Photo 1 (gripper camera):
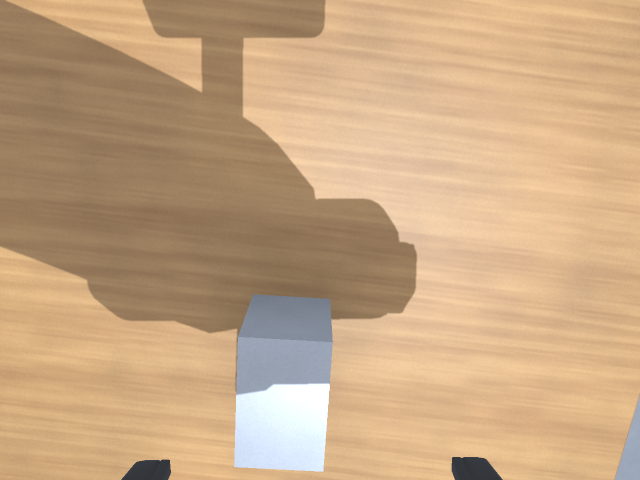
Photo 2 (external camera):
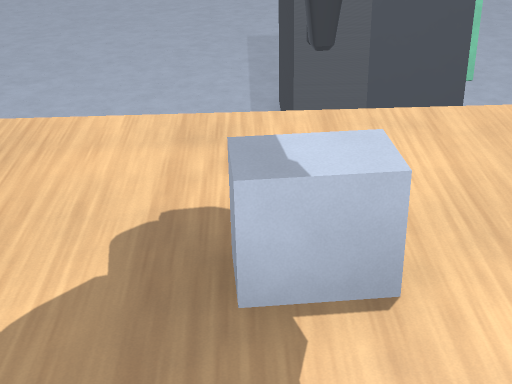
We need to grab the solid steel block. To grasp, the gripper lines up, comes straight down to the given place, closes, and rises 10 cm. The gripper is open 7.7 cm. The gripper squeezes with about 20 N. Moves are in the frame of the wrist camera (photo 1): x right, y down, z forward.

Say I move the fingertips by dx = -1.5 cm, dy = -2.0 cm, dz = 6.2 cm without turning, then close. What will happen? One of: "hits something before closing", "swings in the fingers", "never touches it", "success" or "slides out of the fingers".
success

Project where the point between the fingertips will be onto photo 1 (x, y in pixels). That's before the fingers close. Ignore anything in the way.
(274, 345)

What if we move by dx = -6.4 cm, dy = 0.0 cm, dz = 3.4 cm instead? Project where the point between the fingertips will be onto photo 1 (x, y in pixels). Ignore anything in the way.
(123, 421)

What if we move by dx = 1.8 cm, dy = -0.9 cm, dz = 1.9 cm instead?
(371, 407)
